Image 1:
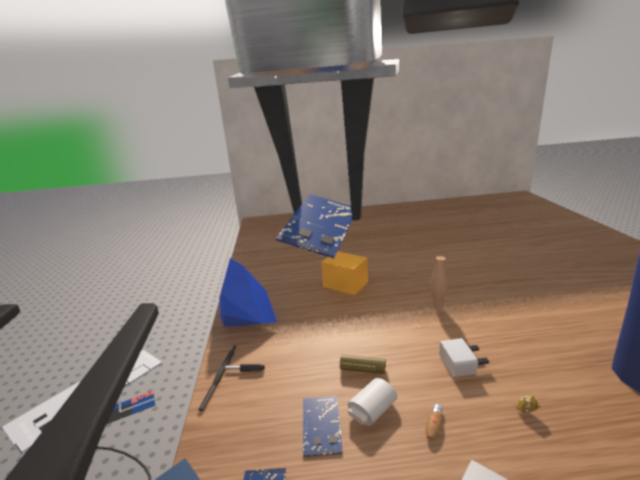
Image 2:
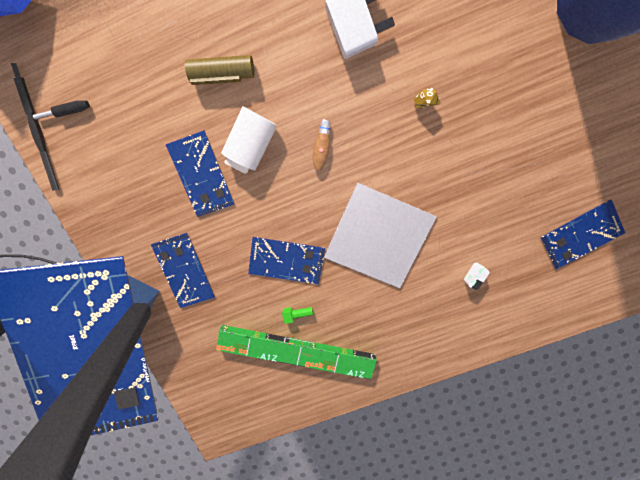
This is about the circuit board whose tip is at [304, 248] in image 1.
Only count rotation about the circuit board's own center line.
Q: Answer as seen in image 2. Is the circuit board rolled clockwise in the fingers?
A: No

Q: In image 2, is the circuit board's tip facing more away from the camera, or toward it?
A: Away

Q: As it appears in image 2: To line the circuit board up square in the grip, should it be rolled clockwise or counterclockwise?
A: Clockwise
